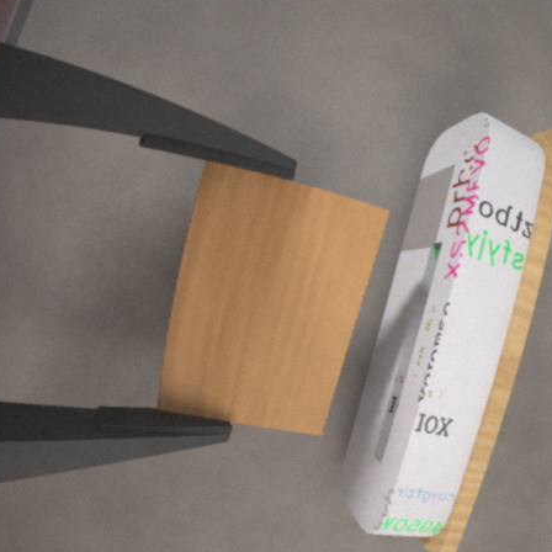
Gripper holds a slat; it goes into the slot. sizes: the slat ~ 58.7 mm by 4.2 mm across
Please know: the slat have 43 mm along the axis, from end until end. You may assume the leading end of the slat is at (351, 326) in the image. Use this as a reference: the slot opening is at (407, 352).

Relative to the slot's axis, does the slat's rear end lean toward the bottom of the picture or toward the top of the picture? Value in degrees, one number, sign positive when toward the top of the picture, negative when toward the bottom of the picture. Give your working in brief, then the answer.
Leading end at (351, 326)
30 mm back along its center line: (229, 300)
If it were straight, that would be at (230, 296)
The difference has a component of 3.5 px toward the bottom of the picture
At about 4.39 px/mm, that's 3.5 / 4.39 = 0.8 mm
Its rear end leans asin(0.8 / 30) = 2° that way, so its leading end points toward the top of the picture
Answer: -2
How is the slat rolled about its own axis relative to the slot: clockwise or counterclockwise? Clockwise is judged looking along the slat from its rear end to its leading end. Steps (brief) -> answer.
Across its leading end, its midline runs from (320, 431) to (387, 210)
Matched to the slot, that would run from (324, 440) to (379, 211)
So it's rolled about 11° clockwise
Answer: Clockwise
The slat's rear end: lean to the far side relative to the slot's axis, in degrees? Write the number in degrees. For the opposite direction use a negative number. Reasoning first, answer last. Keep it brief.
If it were straight, the slat would be seen about 72° from end-on
It's seen about 72° from end-on
Its rear end leans 72 - 72 = 0°
Answer: 0
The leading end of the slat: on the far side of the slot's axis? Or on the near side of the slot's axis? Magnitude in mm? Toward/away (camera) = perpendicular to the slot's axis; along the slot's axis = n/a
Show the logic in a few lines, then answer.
Leading end at (351, 326), slot at (407, 352)
Gap along the axis ≈ 17.3 mm
Pushed straight in, it lands at (413, 343)
Its miss has a component of 3.1 px to the near side
Scale that way ≈ 1.71 px/mm
Offset = 3.1 / 1.71 = 1.8 mm
Answer: 1.8 mm to the near side
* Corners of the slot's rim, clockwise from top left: (431, 243), (442, 241), (381, 464), (373, 456)
